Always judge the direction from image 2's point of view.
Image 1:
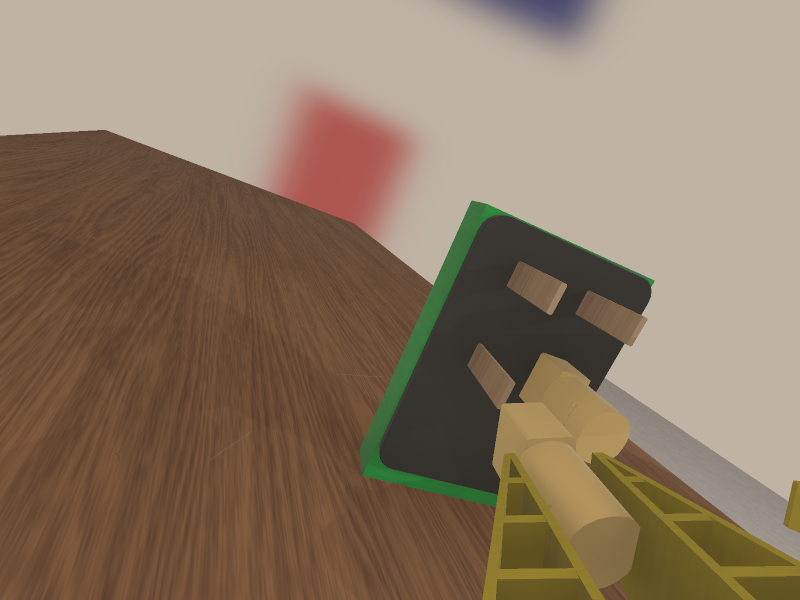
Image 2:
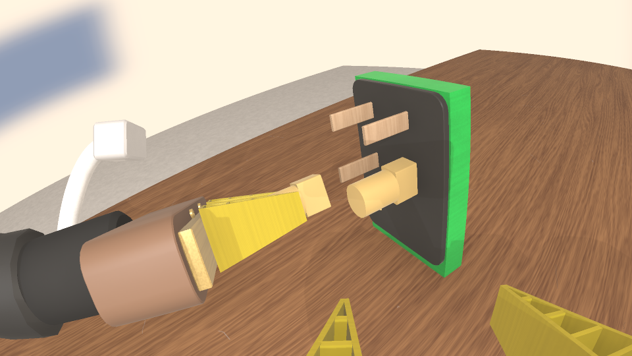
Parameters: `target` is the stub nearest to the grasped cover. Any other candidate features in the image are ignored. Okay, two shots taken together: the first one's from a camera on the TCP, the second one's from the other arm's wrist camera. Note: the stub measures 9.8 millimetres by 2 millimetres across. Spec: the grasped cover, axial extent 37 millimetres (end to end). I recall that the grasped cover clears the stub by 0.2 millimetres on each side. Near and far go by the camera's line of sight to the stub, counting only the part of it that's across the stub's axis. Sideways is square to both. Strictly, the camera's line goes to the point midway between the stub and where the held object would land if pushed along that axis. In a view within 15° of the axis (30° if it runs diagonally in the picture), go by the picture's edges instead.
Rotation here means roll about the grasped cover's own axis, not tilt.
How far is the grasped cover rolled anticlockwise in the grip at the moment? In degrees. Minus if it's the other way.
-4
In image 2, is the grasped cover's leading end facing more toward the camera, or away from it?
Away
